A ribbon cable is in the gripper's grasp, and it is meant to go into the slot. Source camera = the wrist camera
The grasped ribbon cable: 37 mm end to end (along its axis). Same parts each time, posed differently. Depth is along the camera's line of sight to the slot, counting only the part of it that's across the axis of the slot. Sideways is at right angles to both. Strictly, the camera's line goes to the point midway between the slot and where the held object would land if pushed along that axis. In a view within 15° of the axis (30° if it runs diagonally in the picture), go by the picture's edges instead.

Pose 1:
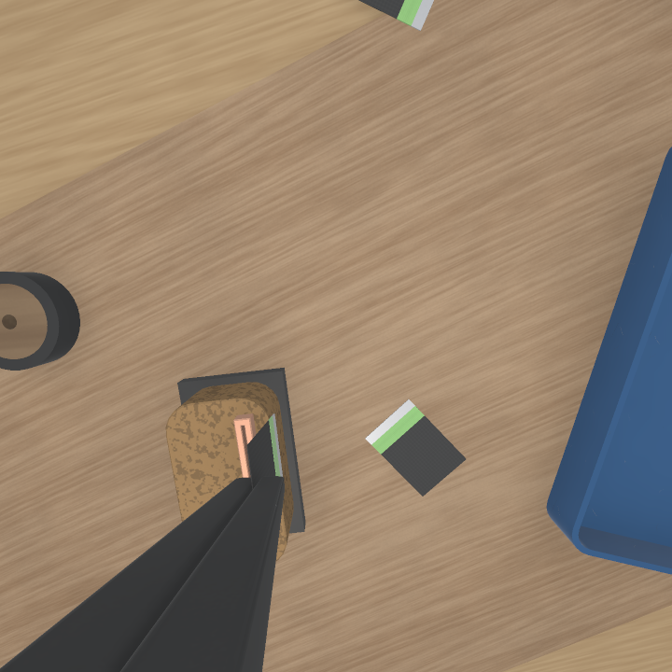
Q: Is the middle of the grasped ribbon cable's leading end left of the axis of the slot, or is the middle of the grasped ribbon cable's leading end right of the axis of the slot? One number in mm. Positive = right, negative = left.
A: 8.3
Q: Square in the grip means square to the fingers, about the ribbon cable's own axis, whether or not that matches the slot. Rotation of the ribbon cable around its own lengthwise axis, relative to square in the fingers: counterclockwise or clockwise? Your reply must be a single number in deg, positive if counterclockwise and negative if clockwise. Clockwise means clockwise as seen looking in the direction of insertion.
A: 4.4
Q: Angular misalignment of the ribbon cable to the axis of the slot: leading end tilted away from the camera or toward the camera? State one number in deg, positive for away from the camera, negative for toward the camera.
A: 6.2
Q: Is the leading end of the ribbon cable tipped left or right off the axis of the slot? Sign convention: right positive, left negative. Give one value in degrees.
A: 3.7
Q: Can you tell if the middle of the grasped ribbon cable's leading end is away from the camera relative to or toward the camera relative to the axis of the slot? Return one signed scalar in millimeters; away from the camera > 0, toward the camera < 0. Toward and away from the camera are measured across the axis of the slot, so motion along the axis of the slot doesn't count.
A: -9.3

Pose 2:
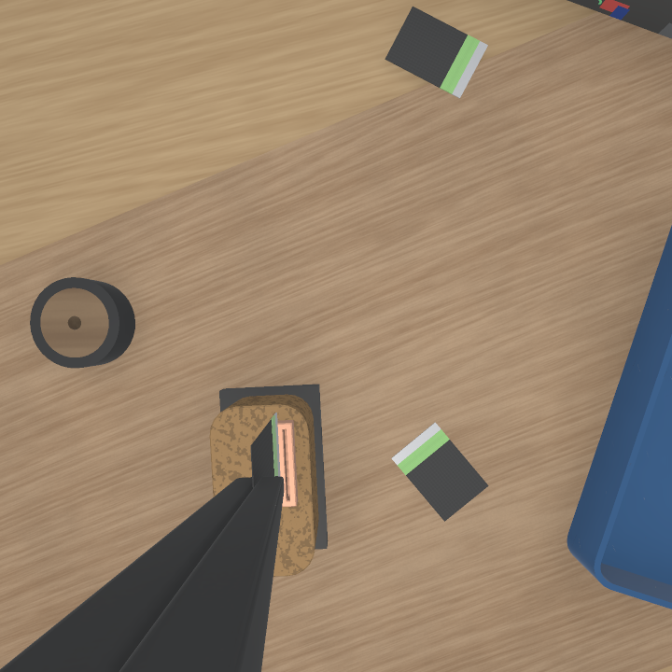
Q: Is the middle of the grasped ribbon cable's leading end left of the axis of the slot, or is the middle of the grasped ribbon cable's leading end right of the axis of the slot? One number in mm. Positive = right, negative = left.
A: -4.8
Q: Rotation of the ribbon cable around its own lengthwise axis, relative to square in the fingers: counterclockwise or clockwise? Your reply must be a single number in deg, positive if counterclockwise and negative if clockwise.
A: 0.0
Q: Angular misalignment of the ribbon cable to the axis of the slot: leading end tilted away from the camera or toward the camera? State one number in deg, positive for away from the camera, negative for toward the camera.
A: -0.3
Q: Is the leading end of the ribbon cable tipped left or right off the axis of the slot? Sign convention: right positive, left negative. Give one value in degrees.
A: -0.4
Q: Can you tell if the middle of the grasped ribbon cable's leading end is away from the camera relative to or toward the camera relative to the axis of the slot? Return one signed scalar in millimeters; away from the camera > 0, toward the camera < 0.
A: -7.8

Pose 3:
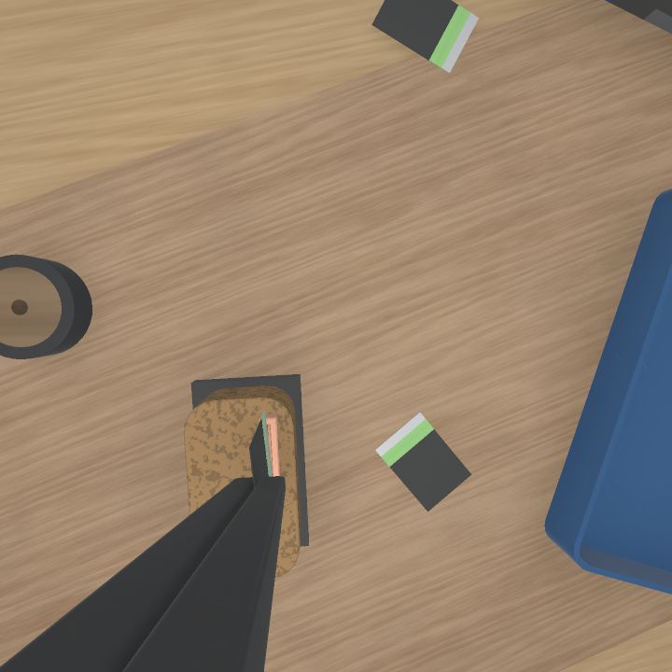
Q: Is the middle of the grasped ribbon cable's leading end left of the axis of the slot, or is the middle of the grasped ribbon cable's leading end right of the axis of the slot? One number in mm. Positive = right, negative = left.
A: -1.6
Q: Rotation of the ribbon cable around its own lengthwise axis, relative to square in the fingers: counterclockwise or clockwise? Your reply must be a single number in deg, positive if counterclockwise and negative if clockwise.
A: 3.4
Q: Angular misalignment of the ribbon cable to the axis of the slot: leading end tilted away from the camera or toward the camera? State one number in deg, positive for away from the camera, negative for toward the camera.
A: 0.1
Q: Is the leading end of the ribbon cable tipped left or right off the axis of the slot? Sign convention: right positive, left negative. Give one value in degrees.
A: 0.1
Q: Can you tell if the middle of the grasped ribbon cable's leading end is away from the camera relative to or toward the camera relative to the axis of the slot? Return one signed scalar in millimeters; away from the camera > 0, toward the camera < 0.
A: -5.0

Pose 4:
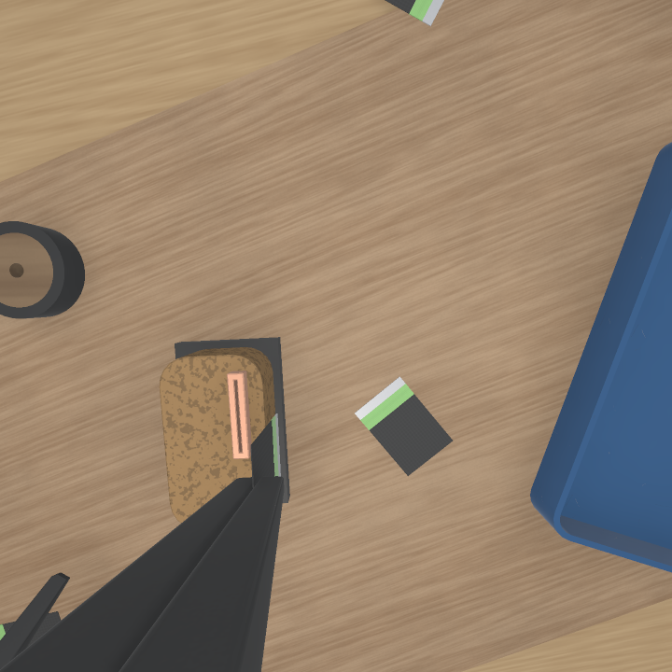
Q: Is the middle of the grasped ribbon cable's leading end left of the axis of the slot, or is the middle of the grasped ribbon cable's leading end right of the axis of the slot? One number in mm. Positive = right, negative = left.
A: 18.3
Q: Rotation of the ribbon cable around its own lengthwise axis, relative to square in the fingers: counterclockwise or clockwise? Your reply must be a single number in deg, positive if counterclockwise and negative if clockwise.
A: 0.0
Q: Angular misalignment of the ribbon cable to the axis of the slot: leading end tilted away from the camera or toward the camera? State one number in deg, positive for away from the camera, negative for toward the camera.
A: 3.1
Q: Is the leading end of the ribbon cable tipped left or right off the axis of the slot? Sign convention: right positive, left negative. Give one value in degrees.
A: 2.8
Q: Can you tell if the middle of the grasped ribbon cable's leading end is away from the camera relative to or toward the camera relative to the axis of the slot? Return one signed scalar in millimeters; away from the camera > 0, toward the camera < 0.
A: 0.3

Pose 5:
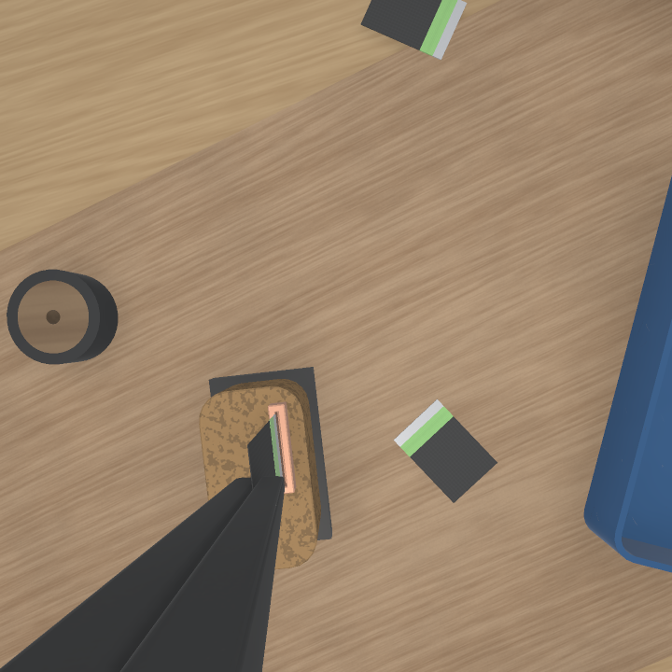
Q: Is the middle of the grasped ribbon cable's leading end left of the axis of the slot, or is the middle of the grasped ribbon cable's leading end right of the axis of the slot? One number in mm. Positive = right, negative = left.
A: -0.2
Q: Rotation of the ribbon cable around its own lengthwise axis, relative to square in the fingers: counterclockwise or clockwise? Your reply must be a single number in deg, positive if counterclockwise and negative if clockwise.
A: 3.8
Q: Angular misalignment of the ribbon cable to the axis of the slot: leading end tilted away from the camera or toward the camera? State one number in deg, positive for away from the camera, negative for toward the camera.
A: 0.2
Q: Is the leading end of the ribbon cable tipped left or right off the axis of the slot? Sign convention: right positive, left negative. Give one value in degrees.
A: 0.2

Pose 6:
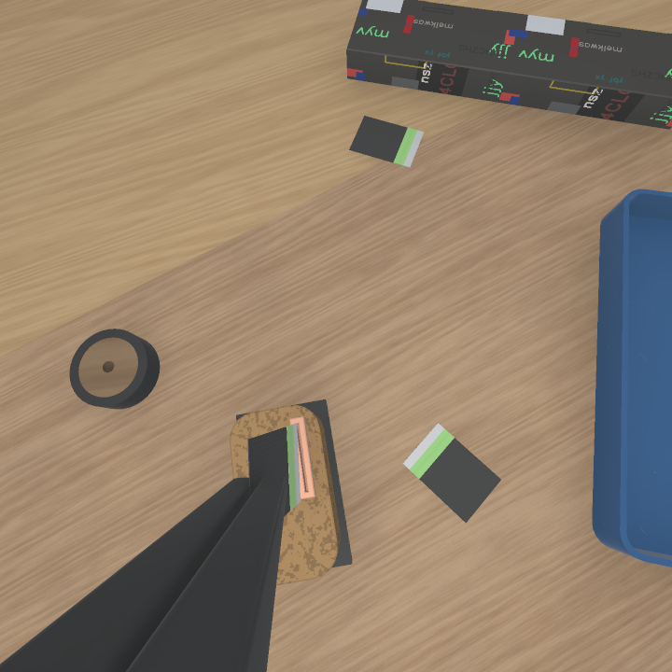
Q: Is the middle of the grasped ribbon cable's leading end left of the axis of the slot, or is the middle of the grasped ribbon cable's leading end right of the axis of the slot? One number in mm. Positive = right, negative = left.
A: 2.1
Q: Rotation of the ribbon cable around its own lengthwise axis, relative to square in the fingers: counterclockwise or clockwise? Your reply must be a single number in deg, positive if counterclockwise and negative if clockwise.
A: 0.8
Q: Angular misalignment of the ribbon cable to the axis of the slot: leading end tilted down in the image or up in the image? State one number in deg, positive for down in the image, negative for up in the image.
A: -9.1
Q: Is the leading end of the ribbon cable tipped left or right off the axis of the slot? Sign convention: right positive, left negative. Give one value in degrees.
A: 10.3
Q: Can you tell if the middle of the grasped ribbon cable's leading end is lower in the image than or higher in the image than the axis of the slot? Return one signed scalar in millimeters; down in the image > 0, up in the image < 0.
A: 1.1

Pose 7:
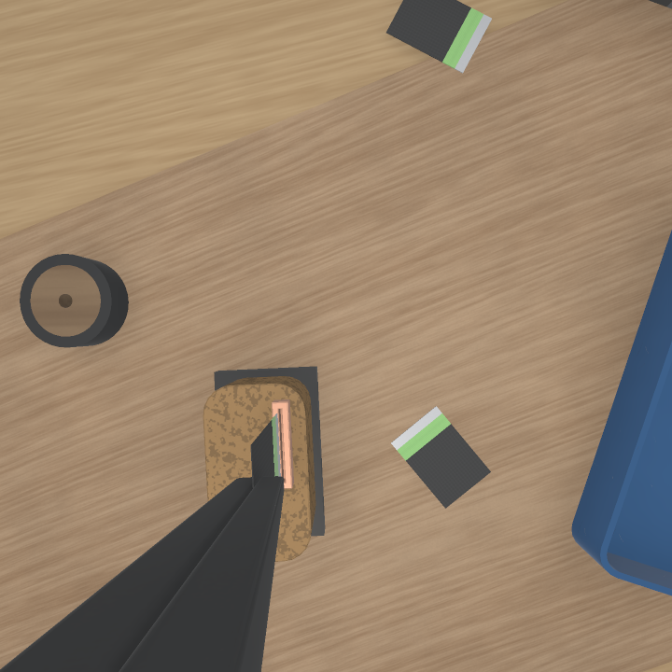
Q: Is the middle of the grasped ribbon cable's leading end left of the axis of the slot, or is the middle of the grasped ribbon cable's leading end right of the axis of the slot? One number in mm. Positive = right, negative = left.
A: 0.0
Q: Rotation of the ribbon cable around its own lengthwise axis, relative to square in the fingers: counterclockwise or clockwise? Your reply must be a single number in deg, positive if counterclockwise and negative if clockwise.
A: 0.0
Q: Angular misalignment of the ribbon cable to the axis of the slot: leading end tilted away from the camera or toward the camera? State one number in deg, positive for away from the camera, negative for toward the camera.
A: 0.0
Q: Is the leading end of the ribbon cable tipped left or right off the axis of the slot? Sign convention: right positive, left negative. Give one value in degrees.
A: 0.0
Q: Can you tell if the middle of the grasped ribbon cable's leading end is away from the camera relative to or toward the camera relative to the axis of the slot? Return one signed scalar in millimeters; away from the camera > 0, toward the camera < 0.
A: 0.0

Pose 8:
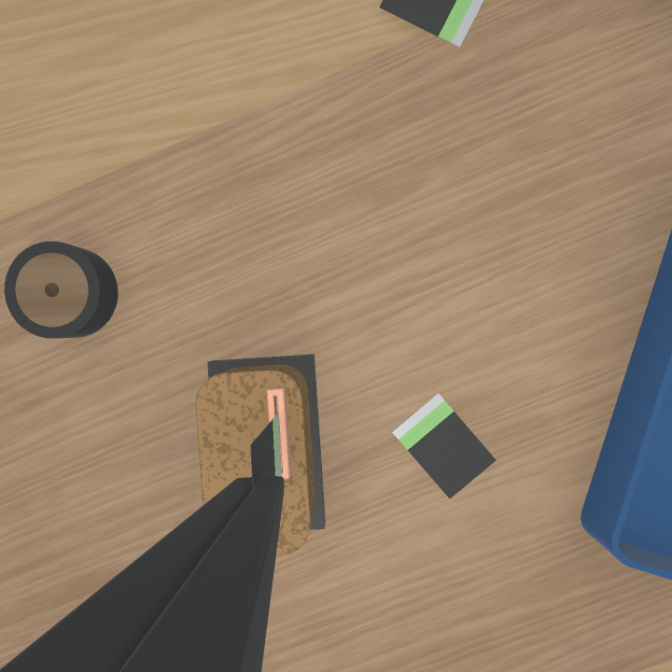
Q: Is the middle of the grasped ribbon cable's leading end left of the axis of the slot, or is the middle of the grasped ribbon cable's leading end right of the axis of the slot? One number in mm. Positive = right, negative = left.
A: 3.4
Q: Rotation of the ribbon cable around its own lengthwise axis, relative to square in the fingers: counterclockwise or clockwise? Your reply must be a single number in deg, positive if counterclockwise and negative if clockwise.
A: 0.0
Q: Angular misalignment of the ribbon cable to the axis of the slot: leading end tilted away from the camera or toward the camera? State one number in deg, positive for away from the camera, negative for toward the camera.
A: -0.4
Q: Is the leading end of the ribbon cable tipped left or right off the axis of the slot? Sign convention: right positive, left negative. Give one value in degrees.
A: 0.5
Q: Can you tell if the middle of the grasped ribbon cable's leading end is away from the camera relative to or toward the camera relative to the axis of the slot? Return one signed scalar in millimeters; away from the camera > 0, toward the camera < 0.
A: 4.4
